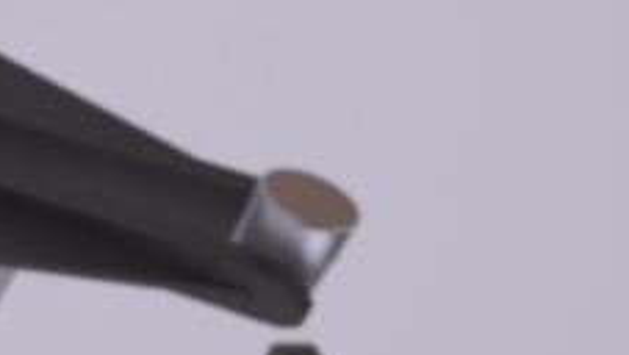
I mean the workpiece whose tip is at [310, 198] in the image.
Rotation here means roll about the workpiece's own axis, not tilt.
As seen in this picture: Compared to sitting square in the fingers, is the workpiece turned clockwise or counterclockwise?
Counterclockwise
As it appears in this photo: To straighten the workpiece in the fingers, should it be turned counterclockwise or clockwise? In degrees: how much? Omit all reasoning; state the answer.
4° clockwise
